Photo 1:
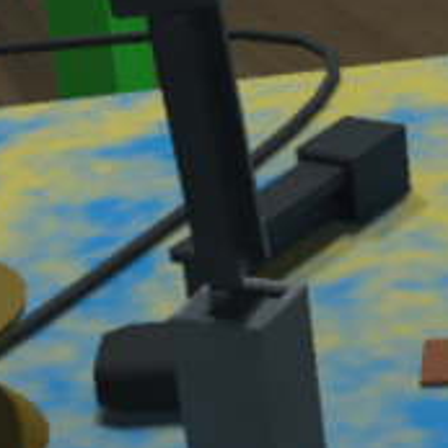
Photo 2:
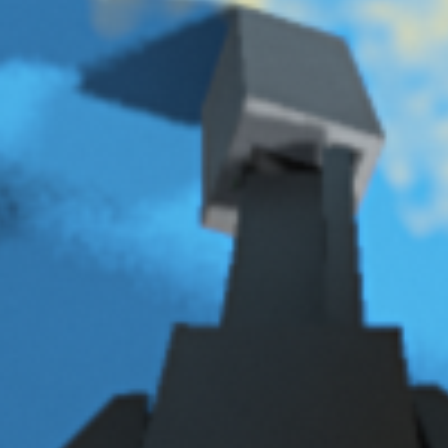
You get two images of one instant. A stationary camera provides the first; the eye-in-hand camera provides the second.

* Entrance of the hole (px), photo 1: (238, 300)
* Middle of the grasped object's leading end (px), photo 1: (230, 274)
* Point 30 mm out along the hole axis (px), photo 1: (217, 142)
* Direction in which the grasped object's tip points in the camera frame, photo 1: [0.16, 0.85, 0.50]
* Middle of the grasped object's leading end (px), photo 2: (297, 193)
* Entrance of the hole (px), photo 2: (292, 184)
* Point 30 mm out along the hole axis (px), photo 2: (311, 293)
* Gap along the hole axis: 5 mm
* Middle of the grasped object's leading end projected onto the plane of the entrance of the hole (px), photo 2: (295, 178)
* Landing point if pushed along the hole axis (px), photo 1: (233, 299)
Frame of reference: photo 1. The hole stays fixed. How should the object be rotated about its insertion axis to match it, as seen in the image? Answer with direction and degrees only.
clockwise 20 degrees
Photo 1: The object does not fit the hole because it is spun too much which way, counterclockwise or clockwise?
counterclockwise
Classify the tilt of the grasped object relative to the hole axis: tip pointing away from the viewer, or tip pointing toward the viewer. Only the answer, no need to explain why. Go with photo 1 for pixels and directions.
Away
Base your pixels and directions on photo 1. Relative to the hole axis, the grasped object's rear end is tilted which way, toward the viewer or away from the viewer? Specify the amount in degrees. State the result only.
4 degrees toward
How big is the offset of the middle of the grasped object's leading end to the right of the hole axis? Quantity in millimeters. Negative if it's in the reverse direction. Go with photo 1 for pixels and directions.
-1
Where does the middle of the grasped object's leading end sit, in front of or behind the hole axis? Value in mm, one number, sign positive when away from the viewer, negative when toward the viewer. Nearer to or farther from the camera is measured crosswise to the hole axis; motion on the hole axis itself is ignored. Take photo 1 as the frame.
0
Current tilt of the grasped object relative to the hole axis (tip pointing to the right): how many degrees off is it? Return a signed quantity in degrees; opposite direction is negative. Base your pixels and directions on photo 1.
3
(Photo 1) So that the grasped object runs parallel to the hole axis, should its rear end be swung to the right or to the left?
Right
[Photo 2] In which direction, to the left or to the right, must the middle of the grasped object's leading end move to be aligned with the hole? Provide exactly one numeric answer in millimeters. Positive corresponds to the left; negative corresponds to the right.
0
